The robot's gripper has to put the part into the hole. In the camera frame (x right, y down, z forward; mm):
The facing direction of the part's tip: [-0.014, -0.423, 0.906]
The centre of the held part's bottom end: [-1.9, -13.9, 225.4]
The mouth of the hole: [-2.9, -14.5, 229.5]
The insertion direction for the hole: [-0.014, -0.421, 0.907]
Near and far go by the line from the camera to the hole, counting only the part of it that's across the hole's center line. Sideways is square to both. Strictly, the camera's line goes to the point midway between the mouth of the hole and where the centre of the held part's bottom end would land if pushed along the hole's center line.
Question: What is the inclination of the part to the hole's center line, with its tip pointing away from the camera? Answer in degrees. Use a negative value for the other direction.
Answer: 0

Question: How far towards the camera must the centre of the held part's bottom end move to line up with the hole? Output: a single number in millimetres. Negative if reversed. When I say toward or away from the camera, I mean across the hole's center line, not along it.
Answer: -1.1

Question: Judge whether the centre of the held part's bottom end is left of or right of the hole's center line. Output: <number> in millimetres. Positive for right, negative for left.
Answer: 1.0
